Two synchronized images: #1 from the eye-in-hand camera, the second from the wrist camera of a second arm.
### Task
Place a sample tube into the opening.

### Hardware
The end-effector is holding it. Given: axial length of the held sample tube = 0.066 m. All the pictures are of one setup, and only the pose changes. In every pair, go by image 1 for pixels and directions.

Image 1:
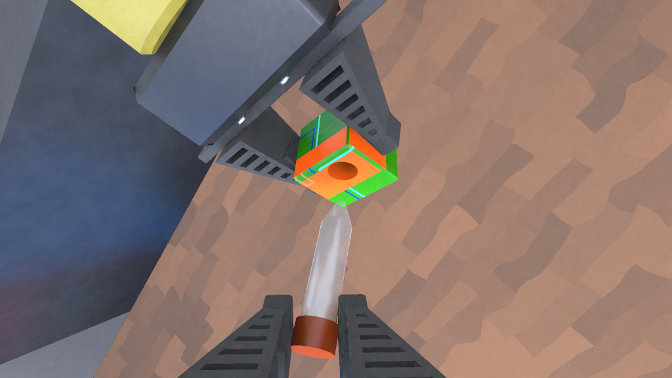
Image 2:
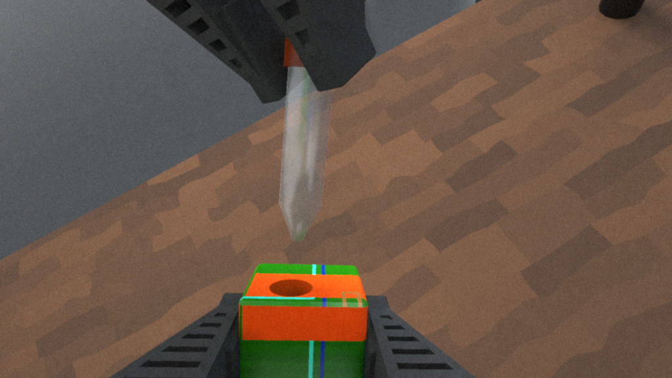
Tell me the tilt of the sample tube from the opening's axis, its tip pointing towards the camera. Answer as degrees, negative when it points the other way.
-1.4
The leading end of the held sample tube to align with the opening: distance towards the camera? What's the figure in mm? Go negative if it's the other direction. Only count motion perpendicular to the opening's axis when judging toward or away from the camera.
2
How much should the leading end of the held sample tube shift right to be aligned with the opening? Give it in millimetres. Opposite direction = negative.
0
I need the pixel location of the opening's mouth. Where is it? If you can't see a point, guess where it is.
(342, 171)
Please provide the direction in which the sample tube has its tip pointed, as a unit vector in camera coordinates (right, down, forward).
[0.17, -0.80, 0.58]

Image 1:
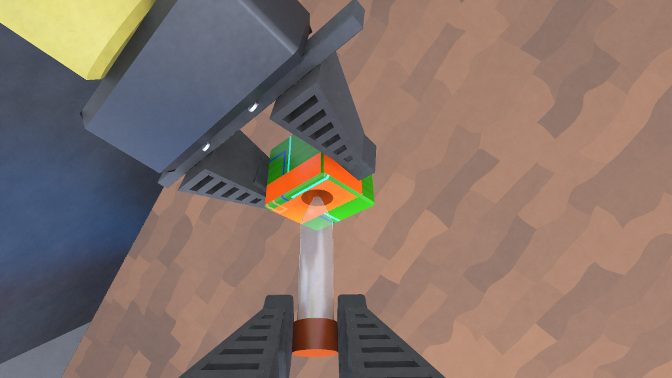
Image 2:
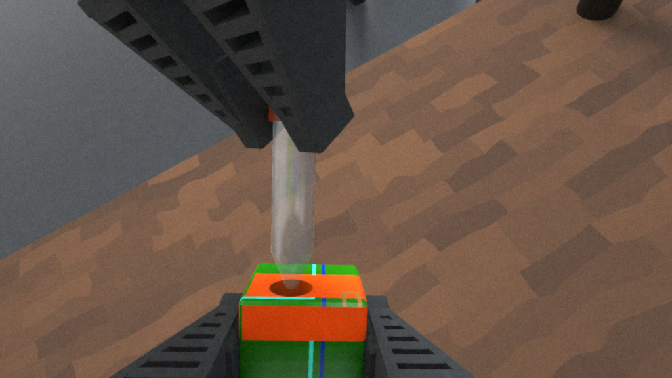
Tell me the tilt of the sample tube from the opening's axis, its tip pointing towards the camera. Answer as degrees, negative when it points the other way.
0.0
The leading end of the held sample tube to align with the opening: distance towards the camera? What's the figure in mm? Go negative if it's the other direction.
0
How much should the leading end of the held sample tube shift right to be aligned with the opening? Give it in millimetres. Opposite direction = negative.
0
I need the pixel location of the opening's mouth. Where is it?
(317, 198)
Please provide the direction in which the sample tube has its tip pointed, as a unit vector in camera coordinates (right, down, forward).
[-0.02, -0.84, 0.55]

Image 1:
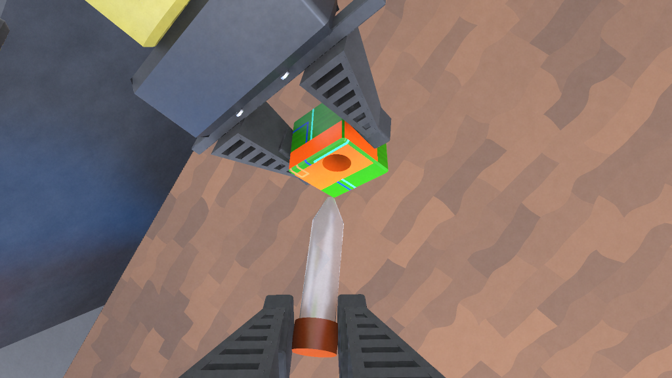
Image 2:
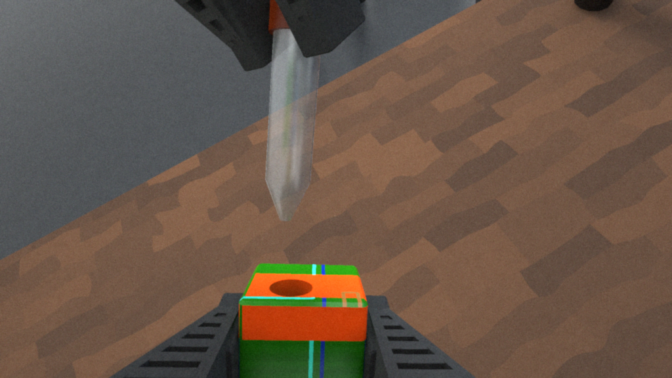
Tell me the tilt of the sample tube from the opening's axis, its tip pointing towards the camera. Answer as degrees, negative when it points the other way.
0.0
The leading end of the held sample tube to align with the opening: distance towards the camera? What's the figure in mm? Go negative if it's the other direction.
-5
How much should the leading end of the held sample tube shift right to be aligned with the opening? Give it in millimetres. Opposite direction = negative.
2
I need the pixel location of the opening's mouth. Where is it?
(336, 163)
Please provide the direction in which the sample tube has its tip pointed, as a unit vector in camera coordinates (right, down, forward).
[0.09, -0.83, 0.55]

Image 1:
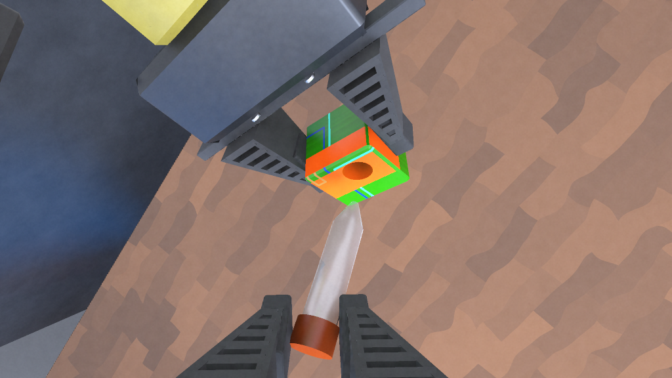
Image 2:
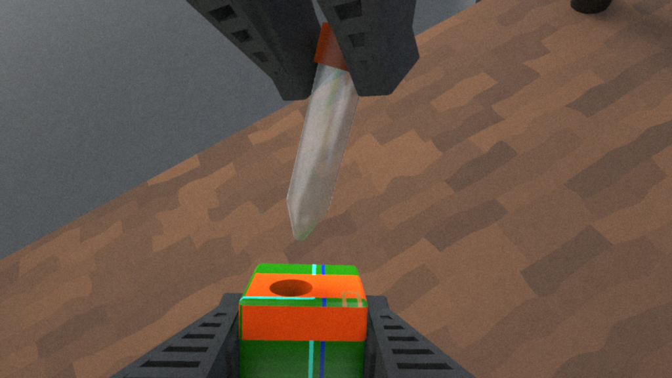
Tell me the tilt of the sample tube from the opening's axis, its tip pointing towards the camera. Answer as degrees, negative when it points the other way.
-2.7
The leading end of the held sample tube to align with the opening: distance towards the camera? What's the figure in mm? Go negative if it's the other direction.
1
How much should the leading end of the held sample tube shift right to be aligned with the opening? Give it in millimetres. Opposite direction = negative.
2
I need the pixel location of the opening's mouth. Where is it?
(357, 171)
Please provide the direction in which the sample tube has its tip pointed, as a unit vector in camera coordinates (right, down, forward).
[0.27, -0.79, 0.54]

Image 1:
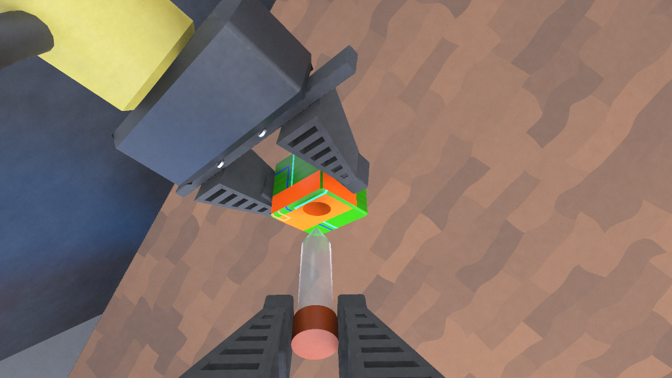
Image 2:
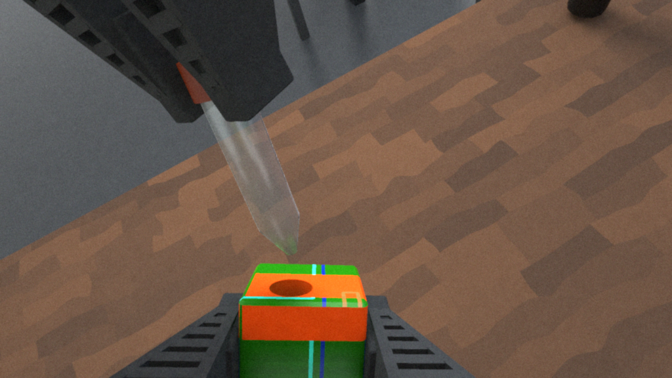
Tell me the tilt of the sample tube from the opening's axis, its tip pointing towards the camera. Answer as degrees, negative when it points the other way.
-26.6
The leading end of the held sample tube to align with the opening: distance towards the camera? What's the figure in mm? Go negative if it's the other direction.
0
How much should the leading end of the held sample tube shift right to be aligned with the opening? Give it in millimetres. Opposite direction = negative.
0
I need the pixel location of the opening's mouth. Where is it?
(316, 209)
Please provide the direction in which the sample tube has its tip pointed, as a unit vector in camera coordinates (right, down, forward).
[-0.04, -0.51, 0.86]
